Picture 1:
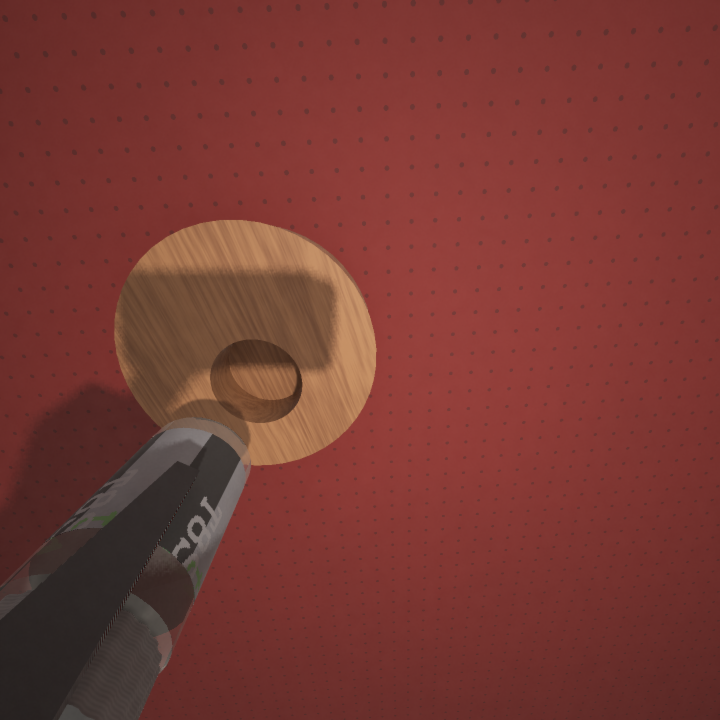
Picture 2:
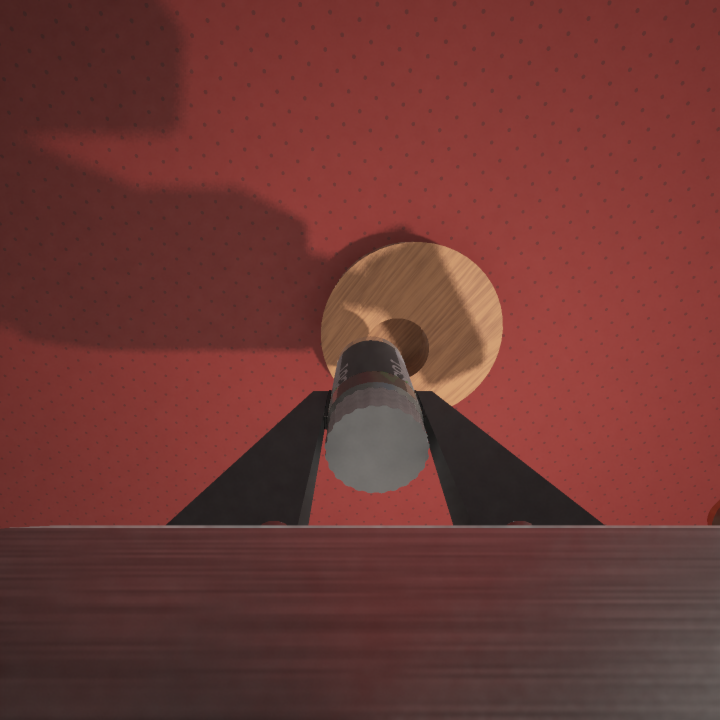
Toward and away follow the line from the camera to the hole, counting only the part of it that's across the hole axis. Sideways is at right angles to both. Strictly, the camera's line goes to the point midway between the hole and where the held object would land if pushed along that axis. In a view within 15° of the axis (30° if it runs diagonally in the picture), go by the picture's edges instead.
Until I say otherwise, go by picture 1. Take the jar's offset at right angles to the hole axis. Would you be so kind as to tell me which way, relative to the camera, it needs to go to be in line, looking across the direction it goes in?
Toward the camera
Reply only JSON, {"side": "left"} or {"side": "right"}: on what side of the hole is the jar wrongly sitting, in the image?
{"side": "left"}
